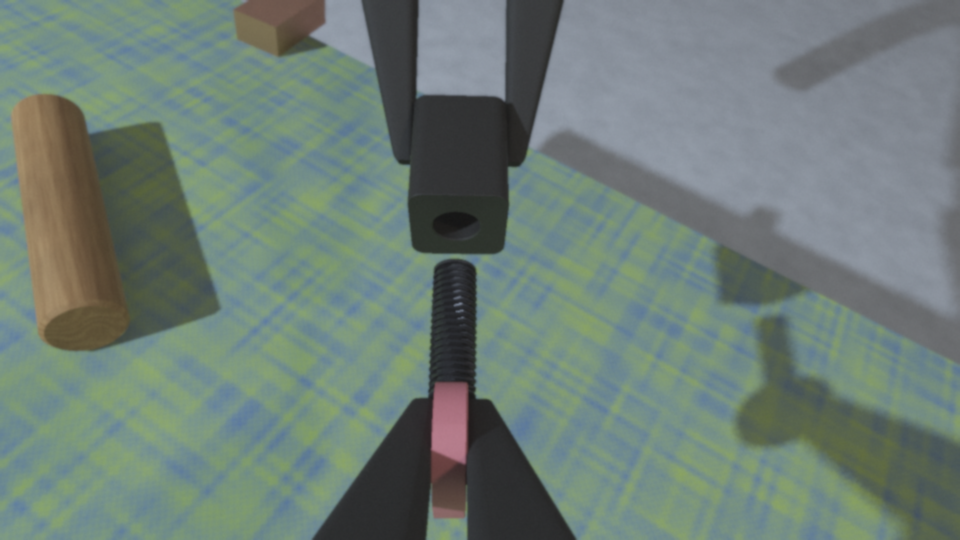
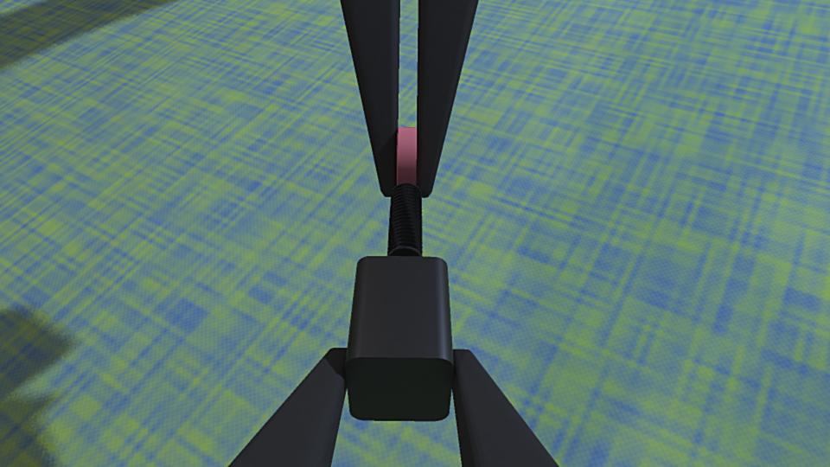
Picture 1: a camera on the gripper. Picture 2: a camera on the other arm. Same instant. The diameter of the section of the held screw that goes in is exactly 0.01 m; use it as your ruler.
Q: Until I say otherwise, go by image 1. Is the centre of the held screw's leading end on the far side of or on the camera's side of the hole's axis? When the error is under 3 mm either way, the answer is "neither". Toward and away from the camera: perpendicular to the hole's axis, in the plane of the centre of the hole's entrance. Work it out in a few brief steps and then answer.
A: Image 1: tip at (455, 269), hole at (456, 226)
Image 2: tip at (404, 260), hole at (403, 289)
Let g be the gap along the axis, d the offset away from image 1's camera, and s the offset to the right in image 1
s ≈ -0.1 mm
In image 1 it looks 9.6 mm out along the axis: 0.82 g + 0.58 d = 9.6
In image 2 it looks 8.0 mm out along the axis: 0.72 g - 0.69 d - 0.02 s = 8.0
Solving: g = 11.5 mm, d = 0.4 mm
Final answer: neither
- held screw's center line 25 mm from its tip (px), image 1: (452, 373)
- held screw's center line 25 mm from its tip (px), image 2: (406, 204)
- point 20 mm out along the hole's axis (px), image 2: (404, 238)
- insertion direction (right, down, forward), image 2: [0.00, 0.65, -0.76]
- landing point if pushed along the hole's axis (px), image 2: (404, 290)
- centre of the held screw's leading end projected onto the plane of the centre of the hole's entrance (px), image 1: (456, 227)

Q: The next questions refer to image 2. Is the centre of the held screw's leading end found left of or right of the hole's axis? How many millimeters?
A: 0.1 mm right
